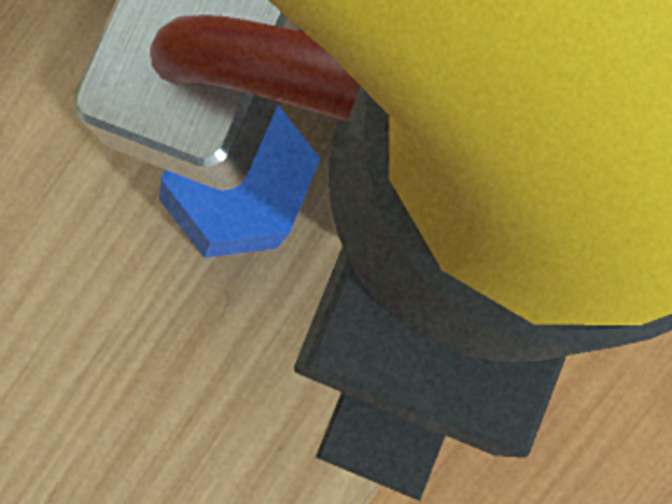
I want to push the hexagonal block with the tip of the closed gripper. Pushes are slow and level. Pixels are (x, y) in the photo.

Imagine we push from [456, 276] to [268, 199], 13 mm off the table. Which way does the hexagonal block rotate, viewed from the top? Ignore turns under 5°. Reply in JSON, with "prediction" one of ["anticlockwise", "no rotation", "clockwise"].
{"prediction": "no rotation"}
